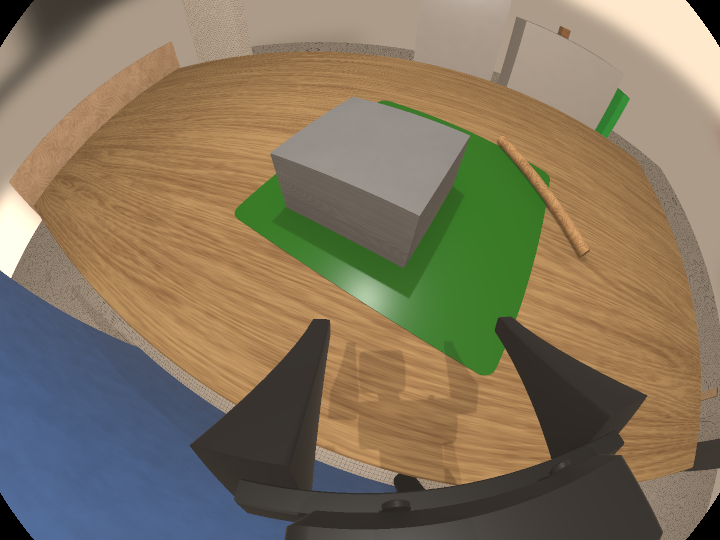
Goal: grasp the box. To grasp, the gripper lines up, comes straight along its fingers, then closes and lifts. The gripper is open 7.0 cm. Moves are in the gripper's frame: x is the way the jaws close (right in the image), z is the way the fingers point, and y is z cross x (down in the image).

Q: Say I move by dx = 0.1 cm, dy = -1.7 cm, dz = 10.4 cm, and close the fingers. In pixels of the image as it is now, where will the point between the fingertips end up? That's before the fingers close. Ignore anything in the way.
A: (394, 227)

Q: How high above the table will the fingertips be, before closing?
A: 5.9 cm

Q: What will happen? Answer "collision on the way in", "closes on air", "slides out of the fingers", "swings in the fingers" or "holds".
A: slides out of the fingers
